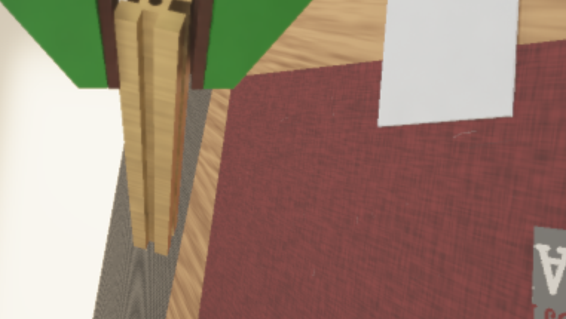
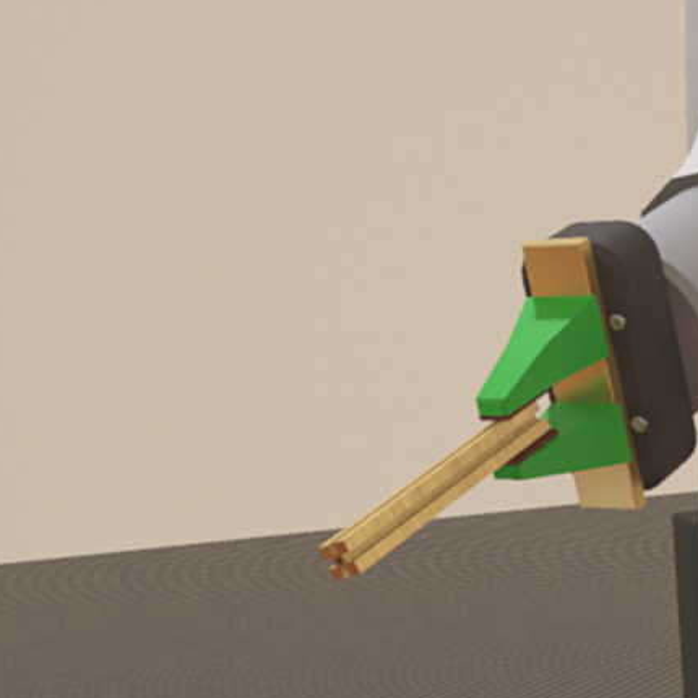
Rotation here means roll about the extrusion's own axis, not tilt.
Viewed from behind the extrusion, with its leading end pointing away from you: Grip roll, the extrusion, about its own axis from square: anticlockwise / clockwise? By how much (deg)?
17° clockwise
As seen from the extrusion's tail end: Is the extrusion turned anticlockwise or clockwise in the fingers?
clockwise
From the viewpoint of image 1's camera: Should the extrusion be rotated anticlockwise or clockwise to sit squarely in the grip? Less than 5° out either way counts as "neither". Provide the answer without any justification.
anticlockwise
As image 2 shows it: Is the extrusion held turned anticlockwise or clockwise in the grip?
anticlockwise
